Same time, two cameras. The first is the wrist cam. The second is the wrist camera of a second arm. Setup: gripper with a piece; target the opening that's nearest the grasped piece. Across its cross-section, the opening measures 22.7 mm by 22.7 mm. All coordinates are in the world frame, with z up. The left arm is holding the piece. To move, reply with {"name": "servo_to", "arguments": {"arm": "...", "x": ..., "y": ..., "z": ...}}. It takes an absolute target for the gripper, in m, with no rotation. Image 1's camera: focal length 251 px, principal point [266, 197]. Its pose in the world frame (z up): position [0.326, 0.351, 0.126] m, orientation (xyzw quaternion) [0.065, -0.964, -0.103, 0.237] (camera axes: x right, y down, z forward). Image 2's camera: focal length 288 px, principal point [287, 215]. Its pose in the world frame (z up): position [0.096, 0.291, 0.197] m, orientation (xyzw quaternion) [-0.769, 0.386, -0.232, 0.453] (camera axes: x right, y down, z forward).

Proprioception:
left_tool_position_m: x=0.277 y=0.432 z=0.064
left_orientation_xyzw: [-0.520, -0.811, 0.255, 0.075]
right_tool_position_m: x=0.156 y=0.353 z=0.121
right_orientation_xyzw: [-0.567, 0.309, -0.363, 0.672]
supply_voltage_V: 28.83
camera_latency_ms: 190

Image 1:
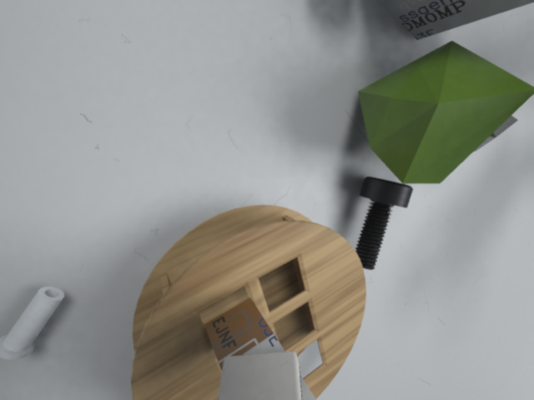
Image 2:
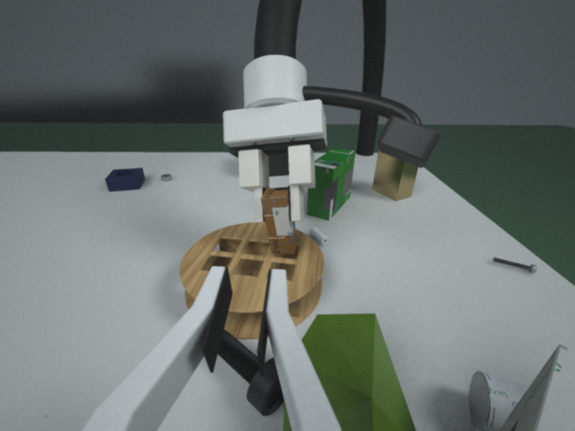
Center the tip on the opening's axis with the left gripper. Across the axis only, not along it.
{"name": "servo_to", "arguments": {"arm": "left", "x": 0.278, "y": 0.430, "z": 0.064}}
